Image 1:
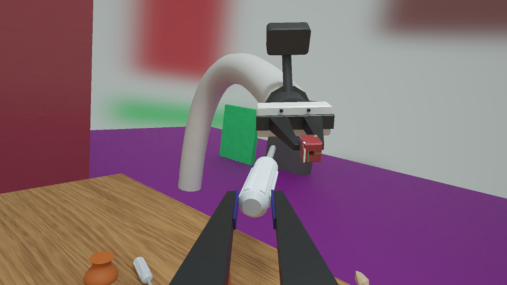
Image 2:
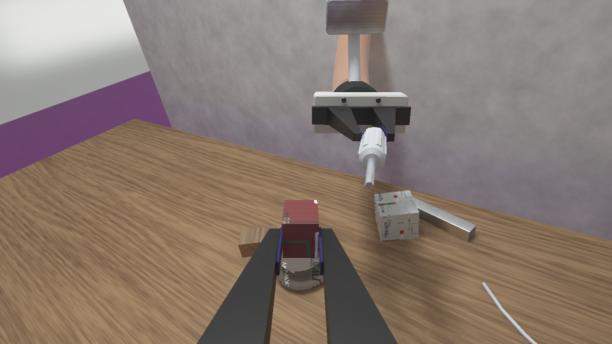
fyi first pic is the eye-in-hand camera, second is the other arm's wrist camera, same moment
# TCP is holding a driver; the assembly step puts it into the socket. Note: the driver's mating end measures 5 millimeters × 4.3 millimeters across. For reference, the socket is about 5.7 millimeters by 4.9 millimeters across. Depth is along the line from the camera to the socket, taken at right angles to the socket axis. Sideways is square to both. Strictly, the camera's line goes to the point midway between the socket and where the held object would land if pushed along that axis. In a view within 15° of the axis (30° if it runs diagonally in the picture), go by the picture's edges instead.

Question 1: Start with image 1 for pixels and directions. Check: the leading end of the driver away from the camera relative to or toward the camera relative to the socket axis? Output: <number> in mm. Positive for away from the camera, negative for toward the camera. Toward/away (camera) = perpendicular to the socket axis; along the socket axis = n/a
-23.9
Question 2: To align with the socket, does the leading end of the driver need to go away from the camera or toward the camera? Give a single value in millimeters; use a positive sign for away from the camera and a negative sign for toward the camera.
+23.9
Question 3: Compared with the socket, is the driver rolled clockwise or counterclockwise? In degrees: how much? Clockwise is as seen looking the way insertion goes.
Hard to tell from this view: somewhere between 8 deg counterclockwise and 37 deg counterclockwise. I'd look again from closer, or from another side.
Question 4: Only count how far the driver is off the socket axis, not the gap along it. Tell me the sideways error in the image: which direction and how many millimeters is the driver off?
Left, 29.2 mm
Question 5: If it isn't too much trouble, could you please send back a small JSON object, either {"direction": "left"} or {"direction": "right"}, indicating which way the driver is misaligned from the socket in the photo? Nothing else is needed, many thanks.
{"direction": "left"}
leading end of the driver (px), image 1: (273, 147)
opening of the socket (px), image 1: (311, 153)
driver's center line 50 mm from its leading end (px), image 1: (264, 173)
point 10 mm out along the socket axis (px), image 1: (314, 157)
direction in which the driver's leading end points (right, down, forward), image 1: [0.19, -0.34, 0.92]
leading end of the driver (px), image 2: (369, 185)
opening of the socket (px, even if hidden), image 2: (303, 214)
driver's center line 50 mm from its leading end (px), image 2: (372, 154)
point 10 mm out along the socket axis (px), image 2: (303, 205)
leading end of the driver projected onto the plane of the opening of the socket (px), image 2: (373, 195)
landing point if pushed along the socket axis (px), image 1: (271, 142)
